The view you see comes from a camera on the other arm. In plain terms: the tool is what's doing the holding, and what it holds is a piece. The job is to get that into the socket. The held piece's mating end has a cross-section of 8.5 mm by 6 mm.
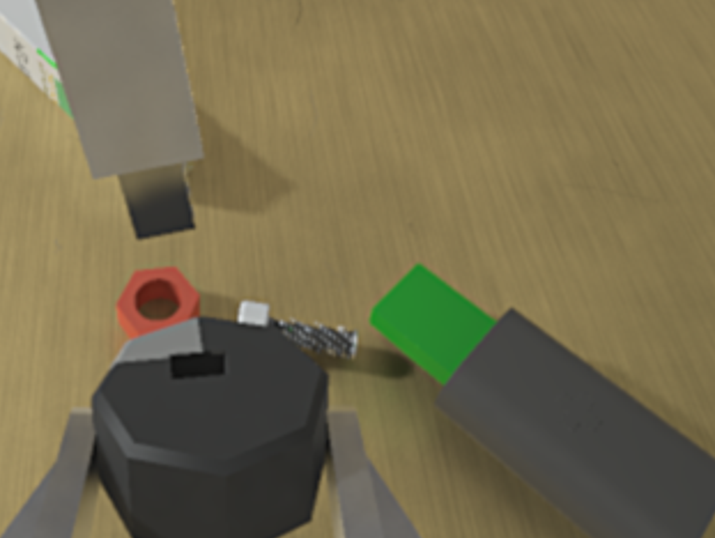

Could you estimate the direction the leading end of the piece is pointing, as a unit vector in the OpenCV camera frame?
[0.12, 0.76, 0.64]

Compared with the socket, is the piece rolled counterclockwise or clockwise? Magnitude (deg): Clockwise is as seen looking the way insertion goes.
0°

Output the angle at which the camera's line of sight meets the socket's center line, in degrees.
53

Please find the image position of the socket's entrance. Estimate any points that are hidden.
[198, 364]

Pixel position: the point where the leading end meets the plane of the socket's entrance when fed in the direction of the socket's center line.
[171, 363]

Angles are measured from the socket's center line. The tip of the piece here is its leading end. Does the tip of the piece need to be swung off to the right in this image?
No.

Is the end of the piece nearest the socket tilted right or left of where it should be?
right

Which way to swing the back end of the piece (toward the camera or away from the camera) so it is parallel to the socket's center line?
Away

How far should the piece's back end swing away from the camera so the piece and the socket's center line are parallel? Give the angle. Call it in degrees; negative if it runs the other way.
20

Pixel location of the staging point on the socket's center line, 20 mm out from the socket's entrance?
[194, 247]

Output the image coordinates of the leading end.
[164, 219]

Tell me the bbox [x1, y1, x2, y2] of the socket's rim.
[169, 349, 229, 379]

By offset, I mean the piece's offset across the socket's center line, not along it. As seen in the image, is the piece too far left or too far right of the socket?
Too far left

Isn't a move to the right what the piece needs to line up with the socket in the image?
Yes

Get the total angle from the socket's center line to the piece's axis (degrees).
22
